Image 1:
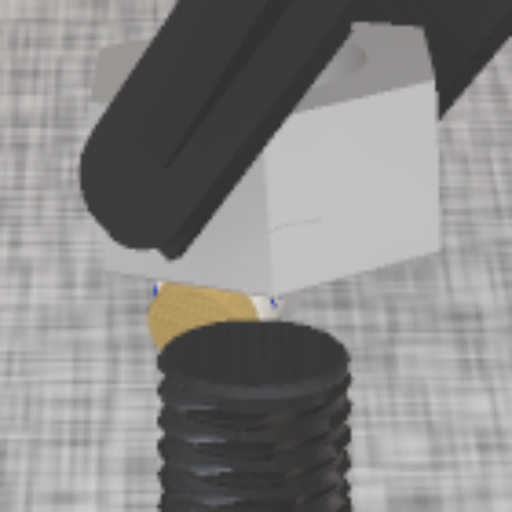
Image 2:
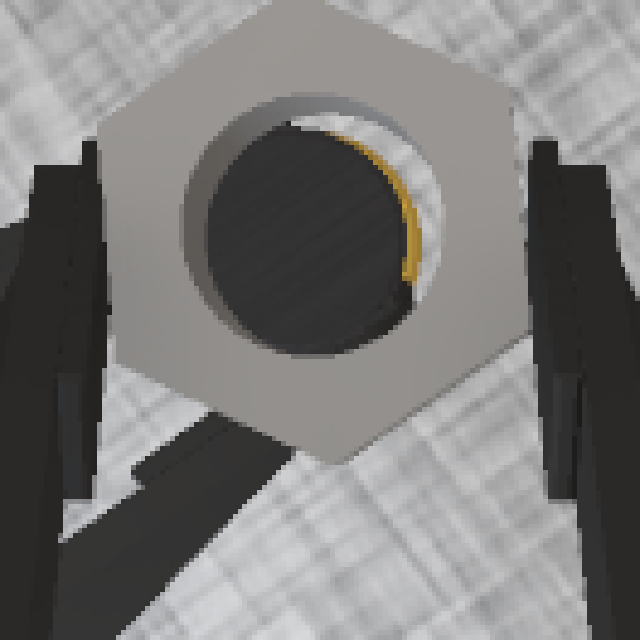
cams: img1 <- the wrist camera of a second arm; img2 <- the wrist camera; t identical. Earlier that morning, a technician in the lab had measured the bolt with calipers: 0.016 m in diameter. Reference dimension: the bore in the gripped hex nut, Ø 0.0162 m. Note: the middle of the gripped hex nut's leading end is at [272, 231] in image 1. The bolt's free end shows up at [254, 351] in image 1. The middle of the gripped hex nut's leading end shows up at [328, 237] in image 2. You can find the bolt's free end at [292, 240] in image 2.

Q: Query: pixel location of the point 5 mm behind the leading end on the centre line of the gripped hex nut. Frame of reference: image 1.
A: [268, 170]
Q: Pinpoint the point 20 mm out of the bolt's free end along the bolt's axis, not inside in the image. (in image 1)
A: [254, 108]
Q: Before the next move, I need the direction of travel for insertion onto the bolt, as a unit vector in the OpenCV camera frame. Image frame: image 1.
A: [0.00, 0.91, 0.42]
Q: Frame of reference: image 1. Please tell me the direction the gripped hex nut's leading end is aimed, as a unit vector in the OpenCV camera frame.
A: [0.07, 0.90, 0.44]
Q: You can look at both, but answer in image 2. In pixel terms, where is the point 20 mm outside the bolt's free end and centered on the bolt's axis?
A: [282, 236]
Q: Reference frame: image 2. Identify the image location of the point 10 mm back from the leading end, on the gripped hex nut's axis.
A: [316, 228]
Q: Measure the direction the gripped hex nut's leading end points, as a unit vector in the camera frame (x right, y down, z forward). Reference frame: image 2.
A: [0.09, 0.07, 0.99]
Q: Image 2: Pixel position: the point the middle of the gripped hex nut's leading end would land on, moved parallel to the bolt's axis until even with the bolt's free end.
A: [331, 239]
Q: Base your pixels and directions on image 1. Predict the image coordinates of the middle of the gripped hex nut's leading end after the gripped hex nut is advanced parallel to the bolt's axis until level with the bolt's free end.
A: [272, 341]
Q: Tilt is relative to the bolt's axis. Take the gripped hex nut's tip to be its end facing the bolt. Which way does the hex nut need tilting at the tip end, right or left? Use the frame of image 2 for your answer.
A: Left
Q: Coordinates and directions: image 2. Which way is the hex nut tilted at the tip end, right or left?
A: Right
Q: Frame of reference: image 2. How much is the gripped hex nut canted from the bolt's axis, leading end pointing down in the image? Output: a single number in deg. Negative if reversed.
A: 2
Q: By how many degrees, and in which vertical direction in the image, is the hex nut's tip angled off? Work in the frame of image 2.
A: 2° down
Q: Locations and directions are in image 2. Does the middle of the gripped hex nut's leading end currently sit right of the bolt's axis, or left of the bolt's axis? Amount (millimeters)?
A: Right, 2.6 mm
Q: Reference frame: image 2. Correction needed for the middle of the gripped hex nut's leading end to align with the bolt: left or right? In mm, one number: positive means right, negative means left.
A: -2.6
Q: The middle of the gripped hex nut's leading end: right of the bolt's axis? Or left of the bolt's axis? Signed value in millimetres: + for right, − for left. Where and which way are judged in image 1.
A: 1.4
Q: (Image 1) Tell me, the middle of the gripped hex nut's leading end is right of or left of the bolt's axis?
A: Right
